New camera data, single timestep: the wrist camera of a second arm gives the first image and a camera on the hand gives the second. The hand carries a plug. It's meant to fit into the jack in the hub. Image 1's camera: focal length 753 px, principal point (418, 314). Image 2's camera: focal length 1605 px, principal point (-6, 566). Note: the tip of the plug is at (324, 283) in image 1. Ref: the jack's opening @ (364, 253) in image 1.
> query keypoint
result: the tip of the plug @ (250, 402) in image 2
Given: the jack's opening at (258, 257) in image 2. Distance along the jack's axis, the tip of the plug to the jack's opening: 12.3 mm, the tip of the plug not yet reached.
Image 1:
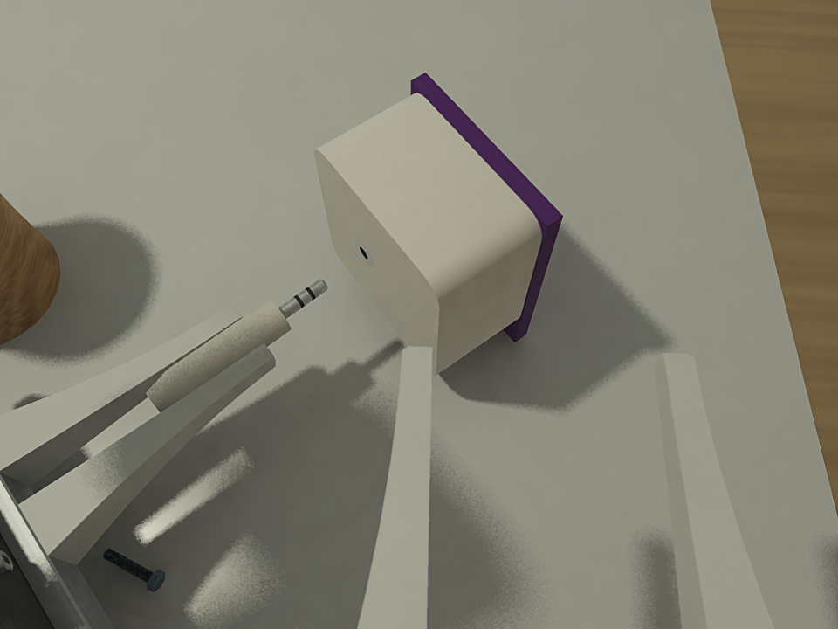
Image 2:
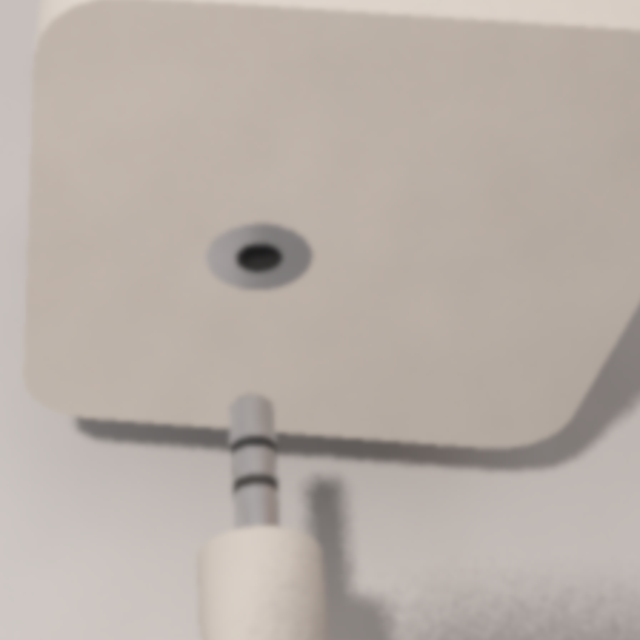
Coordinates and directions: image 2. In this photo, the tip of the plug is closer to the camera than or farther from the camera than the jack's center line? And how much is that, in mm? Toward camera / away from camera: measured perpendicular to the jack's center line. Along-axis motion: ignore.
2.9 mm farther

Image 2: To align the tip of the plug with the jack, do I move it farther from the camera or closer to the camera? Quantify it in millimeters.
2.9 mm closer
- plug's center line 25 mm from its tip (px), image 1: (243, 340)
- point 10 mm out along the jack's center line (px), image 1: (331, 273)
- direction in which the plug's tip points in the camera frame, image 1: [0.77, -0.57, 0.27]
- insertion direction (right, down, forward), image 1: [0.81, -0.53, 0.25]
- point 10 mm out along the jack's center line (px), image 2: (257, 357)
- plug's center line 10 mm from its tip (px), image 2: (256, 510)
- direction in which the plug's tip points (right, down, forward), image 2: [0.03, -0.89, 0.46]
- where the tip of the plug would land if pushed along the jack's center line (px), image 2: (252, 279)
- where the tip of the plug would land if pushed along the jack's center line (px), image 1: (364, 258)

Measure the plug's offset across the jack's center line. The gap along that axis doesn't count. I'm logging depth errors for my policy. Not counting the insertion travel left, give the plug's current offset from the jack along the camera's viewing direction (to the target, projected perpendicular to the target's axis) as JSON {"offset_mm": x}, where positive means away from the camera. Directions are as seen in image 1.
{"offset_mm": 2.6}

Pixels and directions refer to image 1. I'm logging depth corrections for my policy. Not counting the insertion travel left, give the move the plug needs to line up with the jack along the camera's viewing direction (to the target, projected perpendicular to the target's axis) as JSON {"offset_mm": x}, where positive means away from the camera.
{"offset_mm": -2.6}
